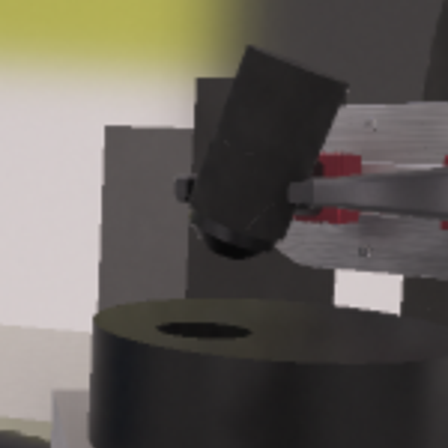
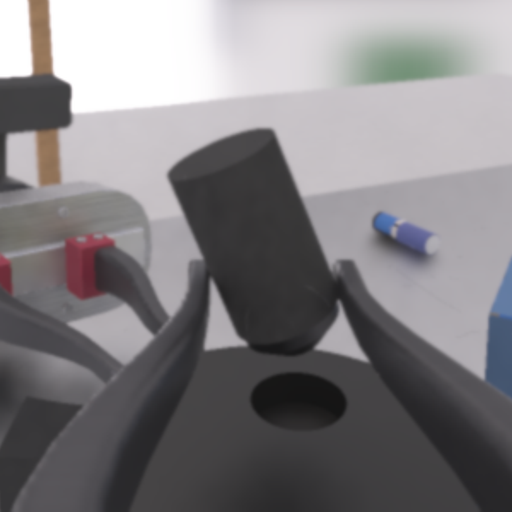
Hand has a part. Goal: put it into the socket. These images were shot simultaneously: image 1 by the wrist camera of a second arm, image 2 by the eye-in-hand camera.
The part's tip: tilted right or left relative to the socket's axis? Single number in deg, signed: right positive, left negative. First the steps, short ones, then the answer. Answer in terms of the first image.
Tip at (223, 250)
30 mm back along its center line: (269, 136)
If it were straight, that would be at (230, 127)
The difference has a component of 38.8 px right
At about 4.18 px/mm, that's 38.8 / 4.18 = 9.3 mm
Its tail end leans asin(9.3 / 30) = 18° that way, so its tip points left
Answer: -18
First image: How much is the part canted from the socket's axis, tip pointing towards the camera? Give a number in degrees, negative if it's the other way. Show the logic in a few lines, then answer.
If it were straight, the part would be seen about 86° from end-on
It's seen about 75° from end-on
Its tail end leans 86 - 75 = 11° closer to the camera, so its tip points farther from the camera
Answer: -11
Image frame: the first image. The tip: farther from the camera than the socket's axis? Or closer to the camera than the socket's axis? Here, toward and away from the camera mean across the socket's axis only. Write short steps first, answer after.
The first image: tip at (223, 250), socket at (203, 330)
The second image: tip at (300, 341), socket at (298, 399)
Let g be the gap along the axis, d the offset away from the first image's camera, and s the offset to the right in the first image
s ≈ 3.9 mm
In the first image it looks 19.8 mm out along the axis: 0.99 g + 0.17 d = 19.8
In the second image it looks 0.3 mm across the axis (right is positive): 0.63 d - 0.78 s = 0.3
Solving: g = 19.1 mm, d = 5.3 mm
Answer: Farther
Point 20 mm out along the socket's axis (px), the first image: (207, 247)
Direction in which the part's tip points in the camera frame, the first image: [-0.34, 0.89, 0.29]
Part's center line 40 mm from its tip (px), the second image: (234, 185)
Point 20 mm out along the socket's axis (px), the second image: (298, 323)
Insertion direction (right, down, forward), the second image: [0.01, 0.98, 0.19]
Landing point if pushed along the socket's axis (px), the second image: (299, 416)
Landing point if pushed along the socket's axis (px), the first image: (219, 327)
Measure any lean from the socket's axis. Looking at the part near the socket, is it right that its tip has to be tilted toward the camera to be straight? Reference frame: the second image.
Yes
